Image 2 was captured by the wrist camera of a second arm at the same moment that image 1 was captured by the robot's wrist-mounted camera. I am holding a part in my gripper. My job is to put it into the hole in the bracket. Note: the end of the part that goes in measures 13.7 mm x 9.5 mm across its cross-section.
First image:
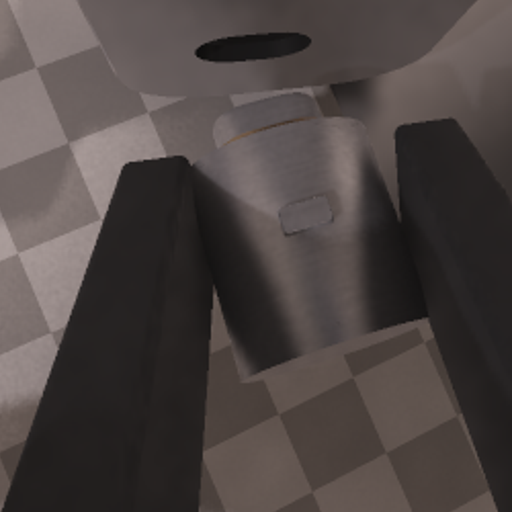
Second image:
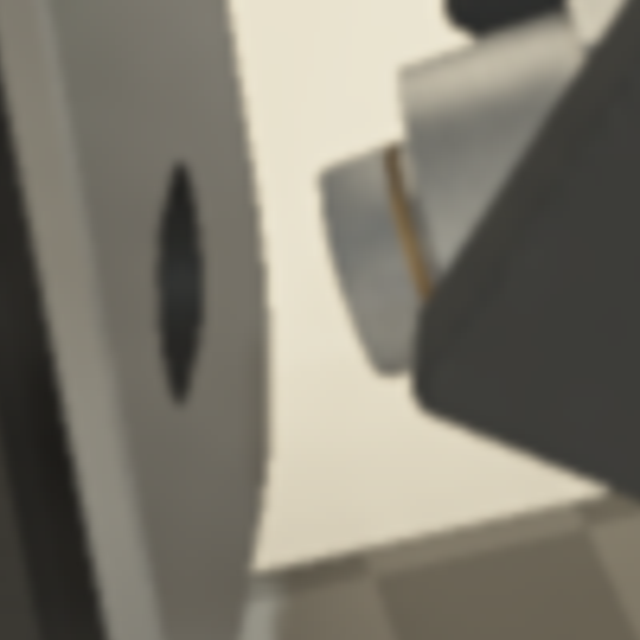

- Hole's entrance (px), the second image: (180, 282)
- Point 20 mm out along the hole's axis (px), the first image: (275, 202)
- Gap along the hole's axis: 8.7 mm

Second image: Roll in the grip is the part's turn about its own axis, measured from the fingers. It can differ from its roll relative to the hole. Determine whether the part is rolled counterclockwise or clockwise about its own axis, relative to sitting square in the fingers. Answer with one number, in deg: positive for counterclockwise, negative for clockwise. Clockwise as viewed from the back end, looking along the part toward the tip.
-4

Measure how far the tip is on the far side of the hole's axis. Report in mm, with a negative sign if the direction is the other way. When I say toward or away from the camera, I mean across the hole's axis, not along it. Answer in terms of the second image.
+0.3
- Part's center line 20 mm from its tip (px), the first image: (311, 261)
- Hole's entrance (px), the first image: (253, 48)
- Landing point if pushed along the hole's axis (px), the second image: (181, 284)
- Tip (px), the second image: (349, 274)

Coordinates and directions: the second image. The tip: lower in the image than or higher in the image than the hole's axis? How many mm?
0.1 mm lower
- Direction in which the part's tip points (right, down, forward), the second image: [-0.95, 0.32, -0.01]
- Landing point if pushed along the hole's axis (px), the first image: (255, 48)
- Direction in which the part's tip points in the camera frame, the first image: [-0.31, -0.90, 0.29]
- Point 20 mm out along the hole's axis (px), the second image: (565, 257)

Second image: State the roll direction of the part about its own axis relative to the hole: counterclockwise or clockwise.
Counterclockwise
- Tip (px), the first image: (264, 114)
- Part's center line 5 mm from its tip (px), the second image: (440, 243)
